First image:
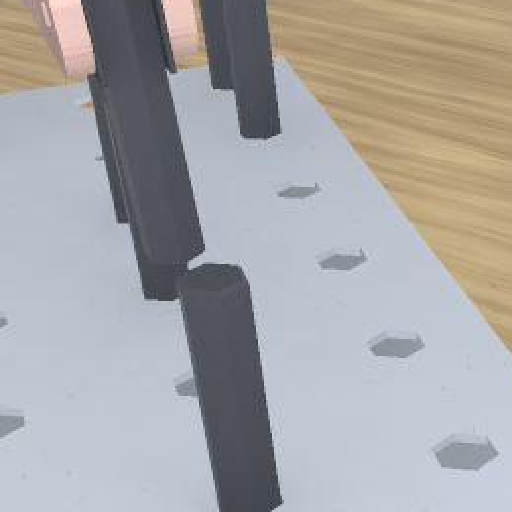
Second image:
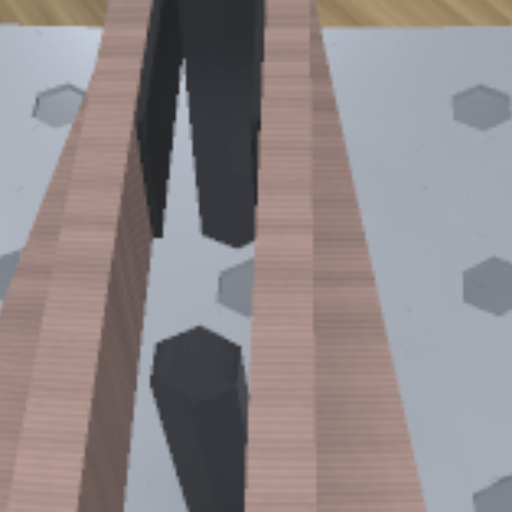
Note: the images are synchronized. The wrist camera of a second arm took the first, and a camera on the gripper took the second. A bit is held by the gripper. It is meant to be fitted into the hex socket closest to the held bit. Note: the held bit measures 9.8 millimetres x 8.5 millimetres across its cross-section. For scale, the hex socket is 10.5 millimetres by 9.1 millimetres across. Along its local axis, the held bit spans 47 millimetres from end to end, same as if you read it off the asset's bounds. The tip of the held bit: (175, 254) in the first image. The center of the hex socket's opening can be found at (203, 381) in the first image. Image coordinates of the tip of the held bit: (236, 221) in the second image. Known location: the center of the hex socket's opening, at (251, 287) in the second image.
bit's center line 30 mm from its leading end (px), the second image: (223, 44)
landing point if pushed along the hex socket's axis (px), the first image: (196, 368)

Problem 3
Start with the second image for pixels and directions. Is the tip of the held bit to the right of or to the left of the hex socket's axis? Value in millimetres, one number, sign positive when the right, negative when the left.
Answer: -0.7

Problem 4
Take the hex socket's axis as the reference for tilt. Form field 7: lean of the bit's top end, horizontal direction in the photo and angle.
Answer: Right, 2°
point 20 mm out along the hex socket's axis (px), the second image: (238, 195)
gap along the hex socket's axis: 20.5 mm
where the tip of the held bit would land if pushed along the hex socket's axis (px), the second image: (250, 314)
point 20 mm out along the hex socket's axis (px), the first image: (182, 269)

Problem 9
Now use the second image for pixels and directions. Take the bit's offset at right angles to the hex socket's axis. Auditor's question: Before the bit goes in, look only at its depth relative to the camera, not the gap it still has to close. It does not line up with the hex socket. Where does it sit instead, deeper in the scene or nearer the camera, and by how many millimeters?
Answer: Nearer the camera, 4.6 mm
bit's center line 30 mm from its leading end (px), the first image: (129, 57)

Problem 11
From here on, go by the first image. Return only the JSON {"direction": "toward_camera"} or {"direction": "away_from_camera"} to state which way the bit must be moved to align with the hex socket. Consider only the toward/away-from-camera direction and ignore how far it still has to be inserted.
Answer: {"direction": "toward_camera"}

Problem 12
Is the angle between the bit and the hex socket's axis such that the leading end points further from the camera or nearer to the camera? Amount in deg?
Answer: 0 degrees
